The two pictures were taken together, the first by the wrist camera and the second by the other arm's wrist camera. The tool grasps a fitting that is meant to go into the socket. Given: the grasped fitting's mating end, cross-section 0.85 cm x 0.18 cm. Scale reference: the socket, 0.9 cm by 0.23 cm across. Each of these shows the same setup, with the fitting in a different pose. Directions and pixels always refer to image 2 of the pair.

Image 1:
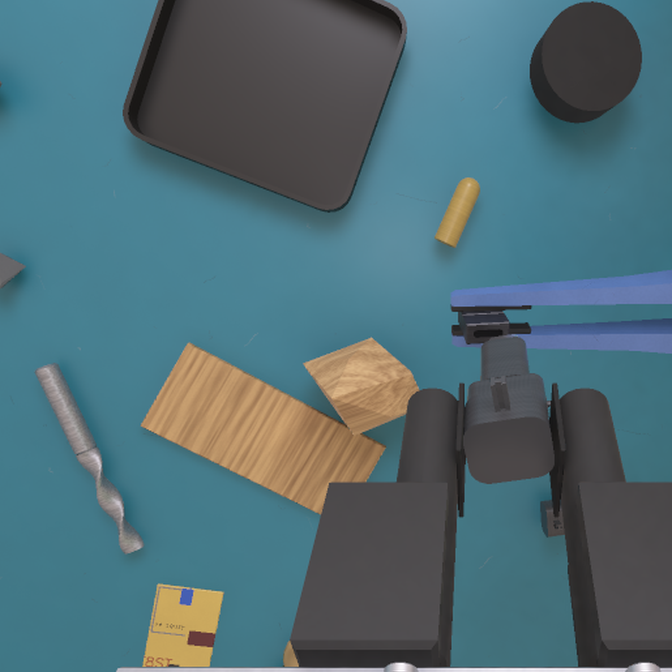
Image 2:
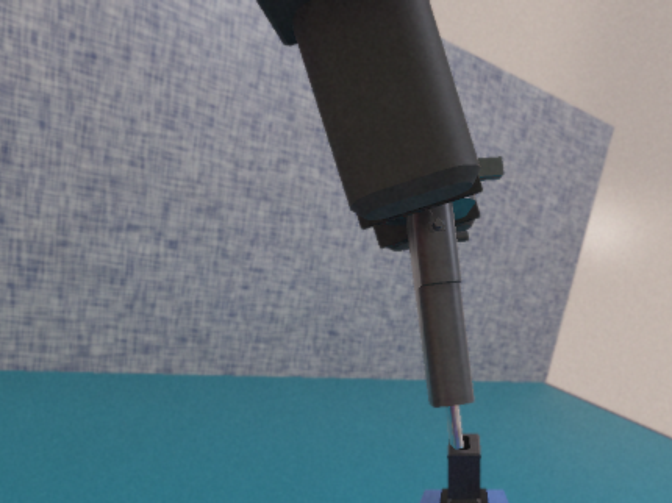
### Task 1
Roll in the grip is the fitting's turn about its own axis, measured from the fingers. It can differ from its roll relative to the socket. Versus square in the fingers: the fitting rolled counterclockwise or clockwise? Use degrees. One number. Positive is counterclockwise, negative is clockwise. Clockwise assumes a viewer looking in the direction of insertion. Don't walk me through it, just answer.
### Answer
+10
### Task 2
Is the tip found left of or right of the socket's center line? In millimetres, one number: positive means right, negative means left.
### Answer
-1.5
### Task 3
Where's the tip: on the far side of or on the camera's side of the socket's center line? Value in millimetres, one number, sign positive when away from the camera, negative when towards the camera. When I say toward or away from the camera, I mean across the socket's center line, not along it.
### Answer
-4.4
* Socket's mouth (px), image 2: (464, 442)
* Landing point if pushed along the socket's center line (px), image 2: (456, 449)
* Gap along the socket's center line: 0.9 mm

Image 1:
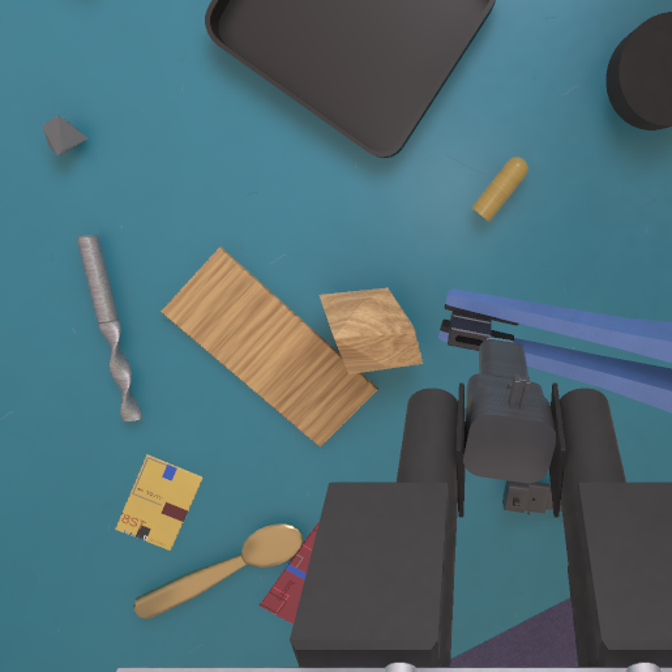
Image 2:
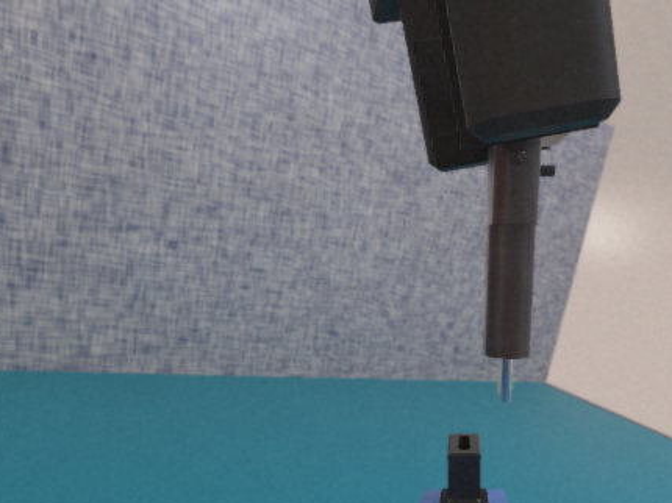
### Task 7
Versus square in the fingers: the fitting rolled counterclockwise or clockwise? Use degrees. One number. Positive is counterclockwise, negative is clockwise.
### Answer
-11
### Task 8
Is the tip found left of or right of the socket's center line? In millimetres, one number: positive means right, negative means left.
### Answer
+7.6
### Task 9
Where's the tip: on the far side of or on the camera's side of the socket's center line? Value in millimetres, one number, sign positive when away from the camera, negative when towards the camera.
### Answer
-8.1
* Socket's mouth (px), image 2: (464, 442)
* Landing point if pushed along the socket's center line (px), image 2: (503, 456)
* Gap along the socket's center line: 11.5 mm
